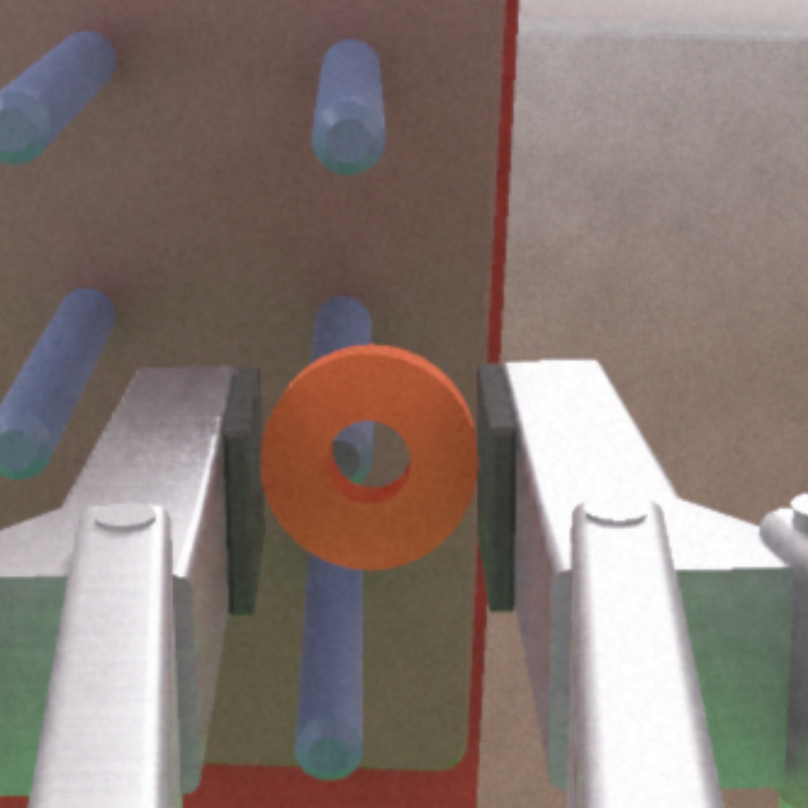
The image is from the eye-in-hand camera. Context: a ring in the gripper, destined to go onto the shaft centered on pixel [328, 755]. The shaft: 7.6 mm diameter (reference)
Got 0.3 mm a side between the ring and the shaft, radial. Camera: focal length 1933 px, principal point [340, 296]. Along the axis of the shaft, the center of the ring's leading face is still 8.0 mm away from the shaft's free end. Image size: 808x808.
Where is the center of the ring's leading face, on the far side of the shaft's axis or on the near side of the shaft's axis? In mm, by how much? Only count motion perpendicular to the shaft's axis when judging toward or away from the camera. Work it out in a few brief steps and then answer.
Leading end at [372, 448], shaft at [328, 755]
Gap along the axis ≈ 8.0 mm
Pushed straight on, it lands at [371, 423]
Its miss has a component of 332.4 px to the near side
Scale that way ≈ 8.61 px/mm
Offset = 332.4 / 8.61 = 38.6 mm
Final answer: Near side, 38.6 mm
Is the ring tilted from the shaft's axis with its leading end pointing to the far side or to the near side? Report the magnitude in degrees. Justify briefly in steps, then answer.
Leading end at [372, 448]
10 mm back along its center line: [368, 463]
If it were straight, that would be at [372, 481]
The difference has a component of 17.1 px to the near side
At about 9.8 px/mm, that's 17.1 / 9.8 = 1.7 mm
Its rear end leans asin(1.7 / 10) = 10° that way, so its leading end points to the far side
Final answer: Far side, 10 degrees
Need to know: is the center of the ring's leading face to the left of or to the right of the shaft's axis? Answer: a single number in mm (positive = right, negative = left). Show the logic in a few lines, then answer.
Leading end at [372, 448], shaft at [328, 755]
Gap along the axis ≈ 8.0 mm
Pushed straight on, it lands at [371, 423]
Its miss has a component of 38.9 px right
Scale that way ≈ 9.24 px/mm
Offset = 38.9 / 9.24 = 4.2 mm
Final answer: 4.2
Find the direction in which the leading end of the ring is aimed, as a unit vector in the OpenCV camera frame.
[0.05, -0.07, 1.00]
